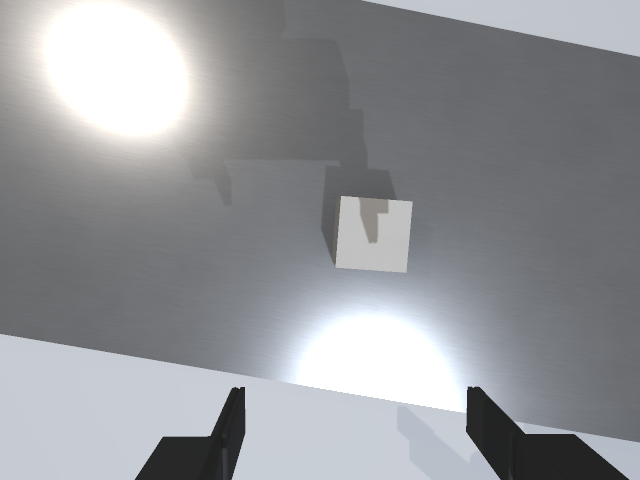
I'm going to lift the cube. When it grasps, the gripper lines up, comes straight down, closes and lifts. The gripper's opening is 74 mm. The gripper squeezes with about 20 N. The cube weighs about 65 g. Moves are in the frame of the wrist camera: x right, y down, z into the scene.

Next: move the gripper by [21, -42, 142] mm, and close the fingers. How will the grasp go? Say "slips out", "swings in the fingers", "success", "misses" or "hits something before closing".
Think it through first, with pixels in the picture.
Open fingertips: [314, 261] and [424, 262]
Their height above the table: 6 mm
Way in: clear.
The fingers overlap it by 35 mm from their tips.
Width at the pads: 41 mm
Once gripped, the pads press on it head-on.
Weight: about 65 g
Center of mass: [368, 233], 19 mm horizontally from the middle of where it's gripped
The pads can hold that.
Answer: success
